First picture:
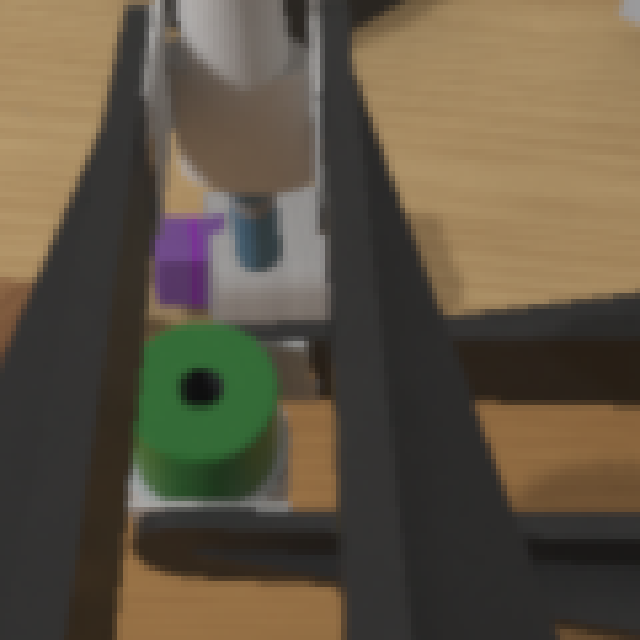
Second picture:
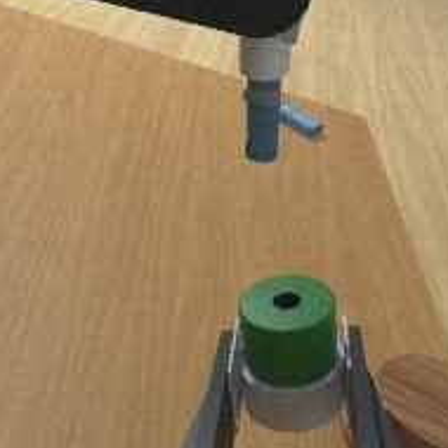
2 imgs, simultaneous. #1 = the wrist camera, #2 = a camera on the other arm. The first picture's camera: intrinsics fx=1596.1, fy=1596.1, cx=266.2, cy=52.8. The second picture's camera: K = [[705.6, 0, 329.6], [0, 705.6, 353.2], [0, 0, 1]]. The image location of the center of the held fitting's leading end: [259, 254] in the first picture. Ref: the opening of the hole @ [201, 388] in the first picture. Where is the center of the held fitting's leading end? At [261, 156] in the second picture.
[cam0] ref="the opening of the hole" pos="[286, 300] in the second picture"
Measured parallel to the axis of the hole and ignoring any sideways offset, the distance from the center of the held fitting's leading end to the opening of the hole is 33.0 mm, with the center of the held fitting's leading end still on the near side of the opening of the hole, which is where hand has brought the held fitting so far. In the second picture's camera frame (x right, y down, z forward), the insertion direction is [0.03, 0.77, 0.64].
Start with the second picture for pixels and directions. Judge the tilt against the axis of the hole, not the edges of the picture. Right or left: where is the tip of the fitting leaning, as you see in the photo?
left
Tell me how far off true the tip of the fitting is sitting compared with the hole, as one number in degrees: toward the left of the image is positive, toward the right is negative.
7°
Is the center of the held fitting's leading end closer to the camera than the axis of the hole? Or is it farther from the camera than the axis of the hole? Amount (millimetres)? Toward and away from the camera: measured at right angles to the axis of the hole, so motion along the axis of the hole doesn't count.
7.5 mm closer
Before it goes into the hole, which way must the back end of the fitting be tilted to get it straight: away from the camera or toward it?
The back end must be tilted 4° toward the camera.
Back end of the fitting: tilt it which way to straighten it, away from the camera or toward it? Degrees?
Toward the camera, 4°
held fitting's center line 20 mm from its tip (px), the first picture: [243, 119]
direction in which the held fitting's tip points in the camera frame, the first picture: [0.07, 0.74, 0.67]
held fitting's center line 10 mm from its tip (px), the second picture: [264, 90]
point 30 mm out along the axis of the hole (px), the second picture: [274, 153]
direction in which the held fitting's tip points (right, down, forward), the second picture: [-0.09, 0.81, 0.57]
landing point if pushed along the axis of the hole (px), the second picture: [278, 325]
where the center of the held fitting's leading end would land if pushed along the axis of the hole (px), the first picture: [262, 404]
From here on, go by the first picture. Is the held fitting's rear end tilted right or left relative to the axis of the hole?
left
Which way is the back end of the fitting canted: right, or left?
It's canted left.
